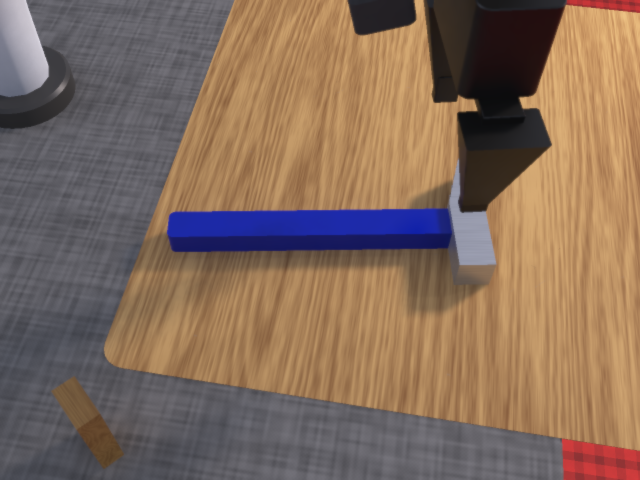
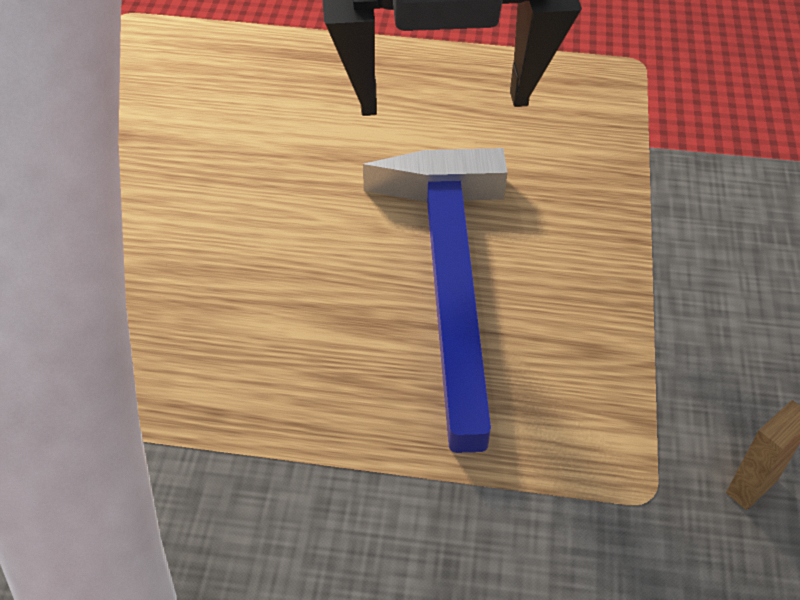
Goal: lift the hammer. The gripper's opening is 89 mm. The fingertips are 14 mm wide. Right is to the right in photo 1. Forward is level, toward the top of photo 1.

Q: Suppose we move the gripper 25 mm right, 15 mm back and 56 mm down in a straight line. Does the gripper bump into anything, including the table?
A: No.
